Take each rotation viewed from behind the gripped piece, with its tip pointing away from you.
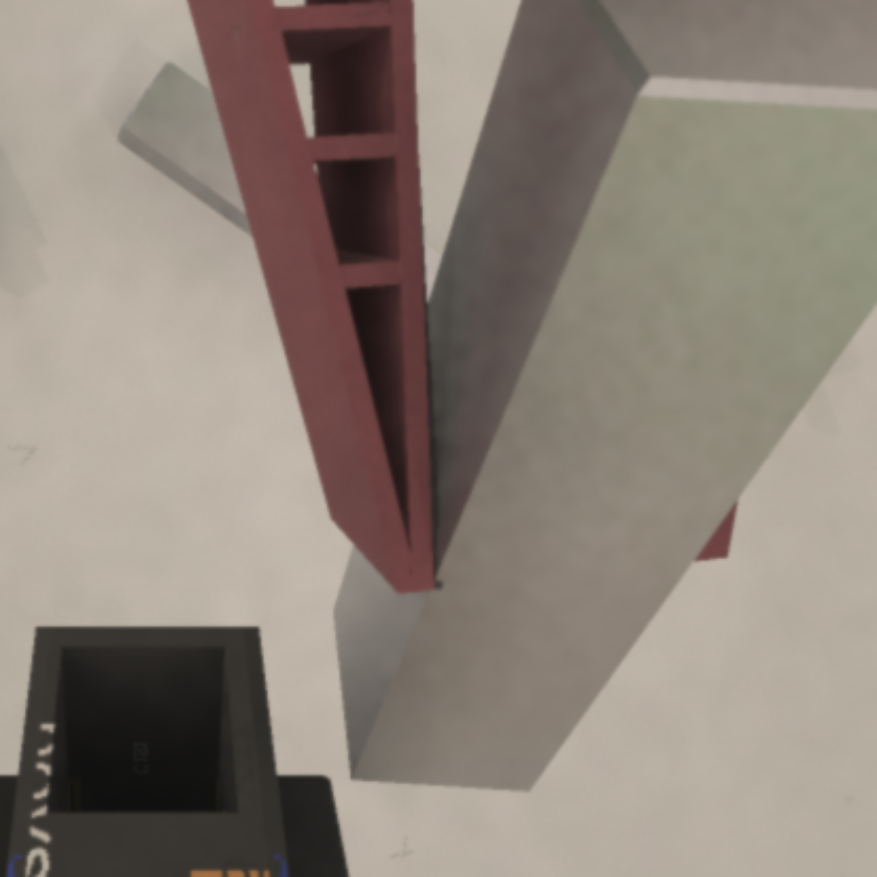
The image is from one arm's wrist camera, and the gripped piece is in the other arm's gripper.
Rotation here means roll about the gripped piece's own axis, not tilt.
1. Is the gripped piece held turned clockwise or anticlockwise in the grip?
clockwise
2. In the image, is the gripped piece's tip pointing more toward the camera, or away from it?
away
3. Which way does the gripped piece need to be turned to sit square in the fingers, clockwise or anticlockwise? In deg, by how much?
10° anticlockwise
